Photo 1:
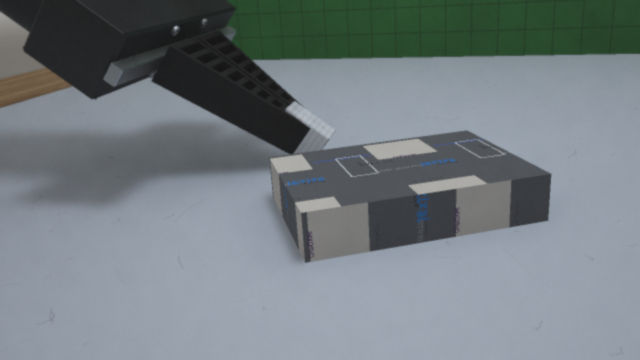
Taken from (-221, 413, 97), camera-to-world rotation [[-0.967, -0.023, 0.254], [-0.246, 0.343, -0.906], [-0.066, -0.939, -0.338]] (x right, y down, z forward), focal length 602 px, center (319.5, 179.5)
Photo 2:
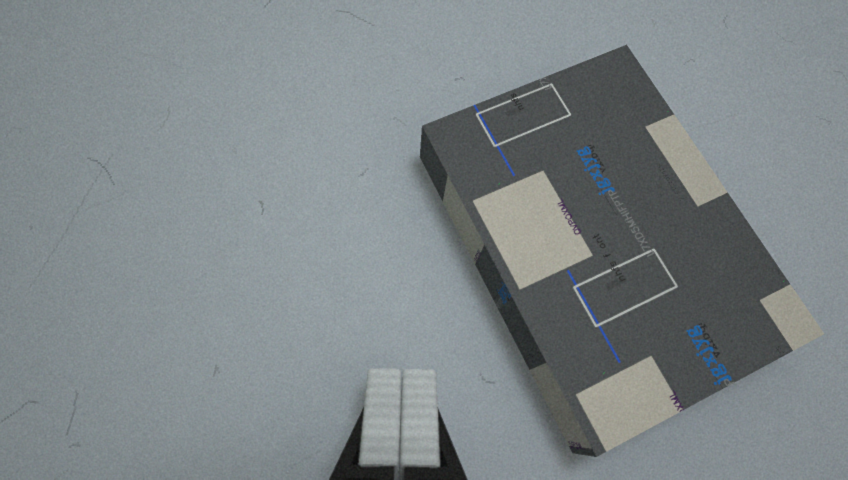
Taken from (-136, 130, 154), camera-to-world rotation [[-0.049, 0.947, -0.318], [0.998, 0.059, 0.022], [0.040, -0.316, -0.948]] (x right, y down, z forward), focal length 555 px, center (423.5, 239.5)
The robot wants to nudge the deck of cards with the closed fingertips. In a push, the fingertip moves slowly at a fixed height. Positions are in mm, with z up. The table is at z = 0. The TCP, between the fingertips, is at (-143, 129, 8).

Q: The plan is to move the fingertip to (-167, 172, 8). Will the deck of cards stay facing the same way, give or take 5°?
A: No

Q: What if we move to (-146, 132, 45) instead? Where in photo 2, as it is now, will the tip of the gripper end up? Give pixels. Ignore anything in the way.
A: (415, 370)

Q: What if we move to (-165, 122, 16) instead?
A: (376, 302)

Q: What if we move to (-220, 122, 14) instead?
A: (393, 117)

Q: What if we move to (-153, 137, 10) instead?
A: (432, 357)

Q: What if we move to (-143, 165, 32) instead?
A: (568, 398)
